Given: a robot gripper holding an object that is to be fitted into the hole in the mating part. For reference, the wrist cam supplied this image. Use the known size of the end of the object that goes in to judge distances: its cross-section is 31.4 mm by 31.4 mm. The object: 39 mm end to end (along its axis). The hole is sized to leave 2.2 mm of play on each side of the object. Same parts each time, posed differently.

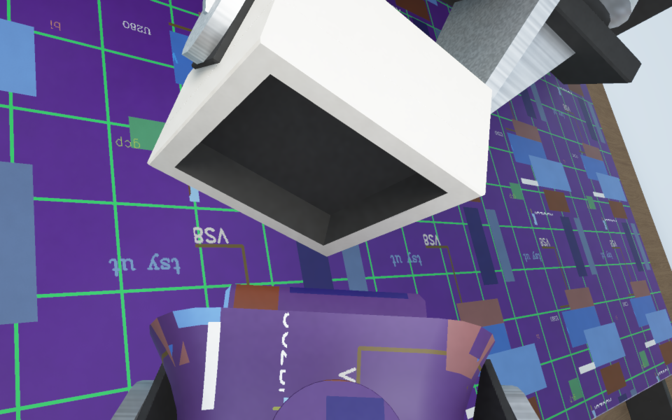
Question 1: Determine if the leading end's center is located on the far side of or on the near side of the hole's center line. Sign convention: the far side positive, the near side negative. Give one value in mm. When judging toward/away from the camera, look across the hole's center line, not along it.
14

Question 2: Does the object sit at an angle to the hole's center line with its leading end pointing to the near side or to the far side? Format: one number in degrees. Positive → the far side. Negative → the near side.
5

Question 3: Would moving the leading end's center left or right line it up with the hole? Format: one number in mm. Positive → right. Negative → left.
-9

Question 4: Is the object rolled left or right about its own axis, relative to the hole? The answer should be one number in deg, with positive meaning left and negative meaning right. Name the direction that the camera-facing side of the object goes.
32
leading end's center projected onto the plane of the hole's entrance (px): (340, 227)
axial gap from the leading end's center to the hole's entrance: 20 mm

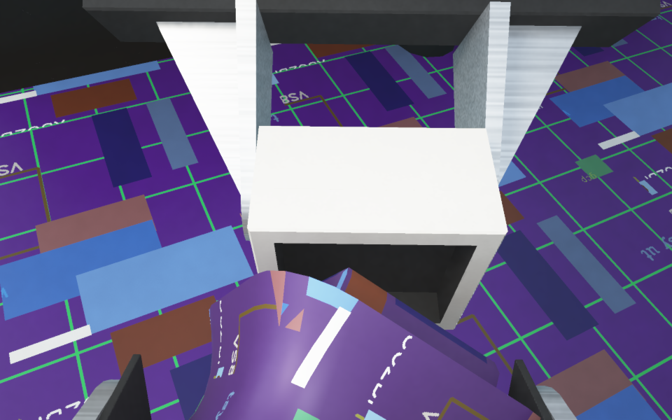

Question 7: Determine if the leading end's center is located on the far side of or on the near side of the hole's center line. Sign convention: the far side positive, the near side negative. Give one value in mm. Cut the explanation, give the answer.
-7

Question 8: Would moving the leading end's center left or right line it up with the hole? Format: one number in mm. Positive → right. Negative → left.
-1

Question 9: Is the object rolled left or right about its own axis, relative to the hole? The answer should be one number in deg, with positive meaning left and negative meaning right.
-29
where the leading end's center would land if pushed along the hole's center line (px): (373, 273)
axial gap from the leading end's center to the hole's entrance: 11 mm

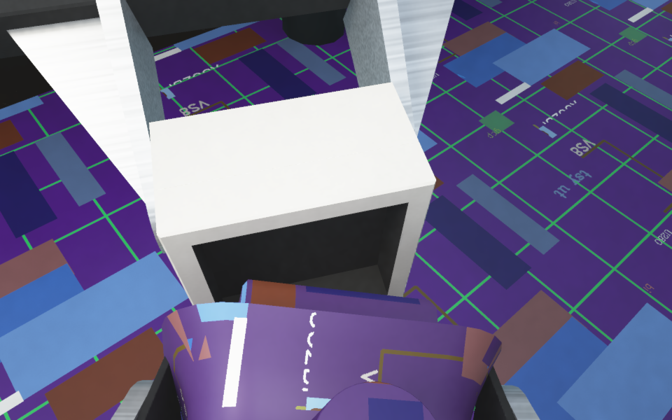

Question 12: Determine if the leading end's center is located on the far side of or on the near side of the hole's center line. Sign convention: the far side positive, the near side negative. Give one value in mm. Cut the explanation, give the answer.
2

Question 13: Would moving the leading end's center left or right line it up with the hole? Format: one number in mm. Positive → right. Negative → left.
0

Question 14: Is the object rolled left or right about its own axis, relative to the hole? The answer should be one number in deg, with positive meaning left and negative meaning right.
-13
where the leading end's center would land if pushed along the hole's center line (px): (309, 278)
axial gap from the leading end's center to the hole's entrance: 9 mm

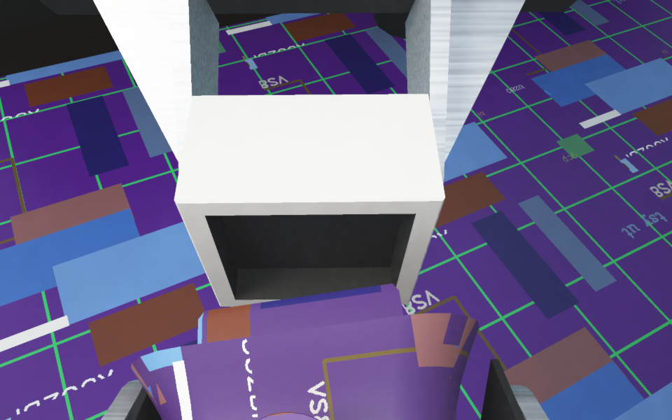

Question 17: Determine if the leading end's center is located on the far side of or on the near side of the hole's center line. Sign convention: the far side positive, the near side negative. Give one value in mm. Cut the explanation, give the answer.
-2

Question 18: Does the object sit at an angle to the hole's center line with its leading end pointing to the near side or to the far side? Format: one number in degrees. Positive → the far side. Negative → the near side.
-4

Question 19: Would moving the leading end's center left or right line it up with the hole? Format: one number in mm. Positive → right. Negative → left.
0

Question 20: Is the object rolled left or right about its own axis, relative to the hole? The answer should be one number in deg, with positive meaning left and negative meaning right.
9
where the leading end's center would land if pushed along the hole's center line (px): (313, 257)
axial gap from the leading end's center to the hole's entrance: 13 mm

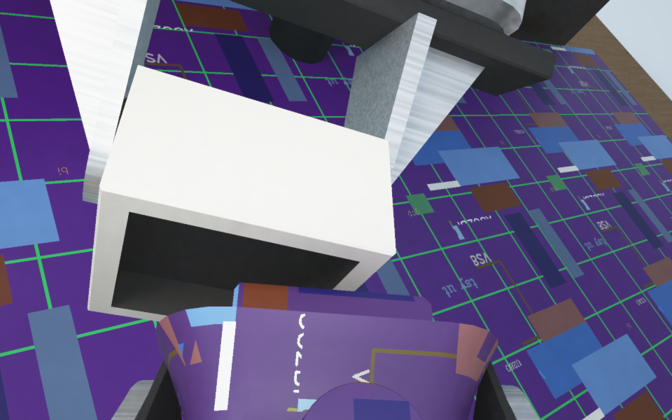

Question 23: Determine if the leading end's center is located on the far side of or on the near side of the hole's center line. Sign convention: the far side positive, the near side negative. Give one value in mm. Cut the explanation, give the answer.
5

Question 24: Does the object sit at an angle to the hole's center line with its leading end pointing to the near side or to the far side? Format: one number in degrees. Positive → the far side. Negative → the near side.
0

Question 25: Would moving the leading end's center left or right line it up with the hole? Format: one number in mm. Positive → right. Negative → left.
-17

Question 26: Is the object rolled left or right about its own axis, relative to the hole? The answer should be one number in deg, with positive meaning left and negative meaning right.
12
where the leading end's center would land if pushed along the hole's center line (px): (319, 303)
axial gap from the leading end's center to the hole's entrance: 4 mm

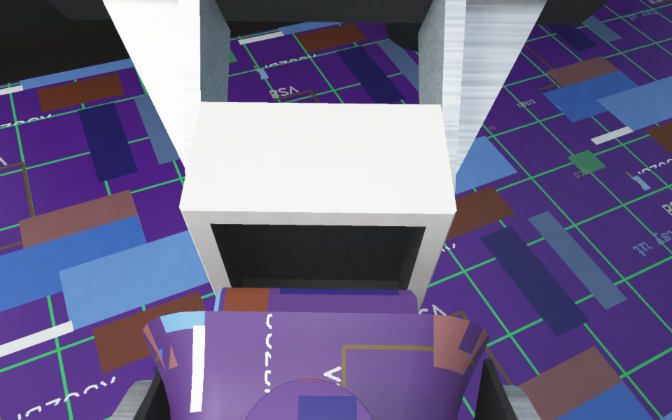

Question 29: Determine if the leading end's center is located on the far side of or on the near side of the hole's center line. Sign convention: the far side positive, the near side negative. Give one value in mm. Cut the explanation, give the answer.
0

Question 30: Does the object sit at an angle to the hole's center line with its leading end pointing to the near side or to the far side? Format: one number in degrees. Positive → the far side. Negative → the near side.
0

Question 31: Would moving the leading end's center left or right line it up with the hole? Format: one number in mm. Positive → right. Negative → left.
0

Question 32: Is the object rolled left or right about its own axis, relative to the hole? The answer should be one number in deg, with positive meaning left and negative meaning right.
0
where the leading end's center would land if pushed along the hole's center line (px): (319, 274)
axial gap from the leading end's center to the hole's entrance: 10 mm

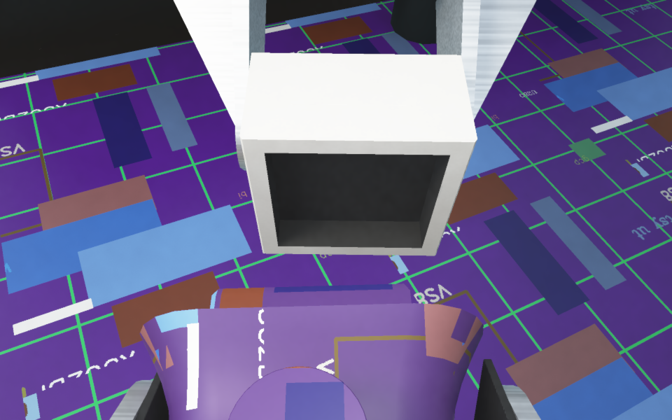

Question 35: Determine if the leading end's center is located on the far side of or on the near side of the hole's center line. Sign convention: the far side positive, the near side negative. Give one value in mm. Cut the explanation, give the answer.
-4

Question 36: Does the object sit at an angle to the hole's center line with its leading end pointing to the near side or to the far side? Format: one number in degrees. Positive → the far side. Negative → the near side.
2

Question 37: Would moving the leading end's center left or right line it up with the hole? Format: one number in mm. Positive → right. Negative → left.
7

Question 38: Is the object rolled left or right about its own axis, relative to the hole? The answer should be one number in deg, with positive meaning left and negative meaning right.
3
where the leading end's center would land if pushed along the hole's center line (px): (319, 196)
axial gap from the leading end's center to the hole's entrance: 29 mm

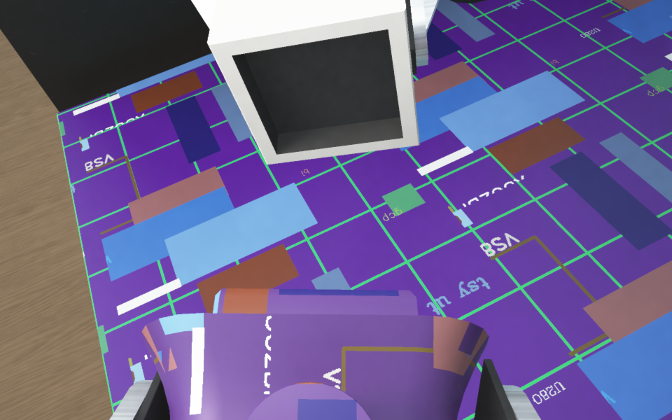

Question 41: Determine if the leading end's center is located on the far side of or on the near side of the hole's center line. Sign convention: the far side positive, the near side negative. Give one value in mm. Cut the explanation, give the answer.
-2

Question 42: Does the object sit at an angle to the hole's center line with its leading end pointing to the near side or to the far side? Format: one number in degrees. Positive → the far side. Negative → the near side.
0

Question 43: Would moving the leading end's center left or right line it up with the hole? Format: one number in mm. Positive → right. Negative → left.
1

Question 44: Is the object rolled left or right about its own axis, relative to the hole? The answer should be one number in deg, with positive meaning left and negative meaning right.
-12
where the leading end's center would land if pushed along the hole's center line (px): (322, 93)
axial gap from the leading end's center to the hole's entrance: 60 mm
